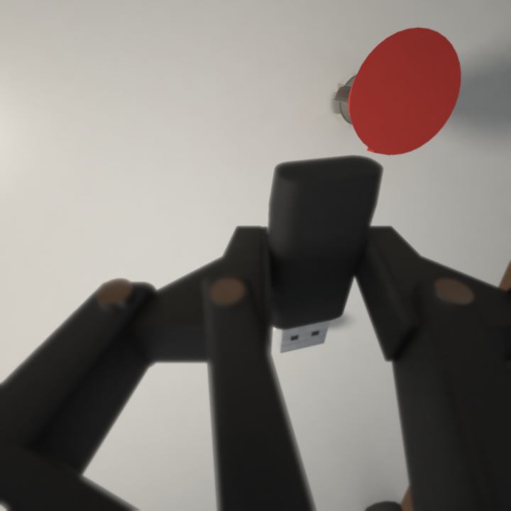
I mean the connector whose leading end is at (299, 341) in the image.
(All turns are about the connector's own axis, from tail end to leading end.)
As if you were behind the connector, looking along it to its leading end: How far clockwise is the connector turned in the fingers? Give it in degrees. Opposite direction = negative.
-14

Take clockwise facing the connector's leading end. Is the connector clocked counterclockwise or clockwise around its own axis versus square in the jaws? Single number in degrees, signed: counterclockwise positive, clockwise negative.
-14

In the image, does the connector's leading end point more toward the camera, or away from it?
Away
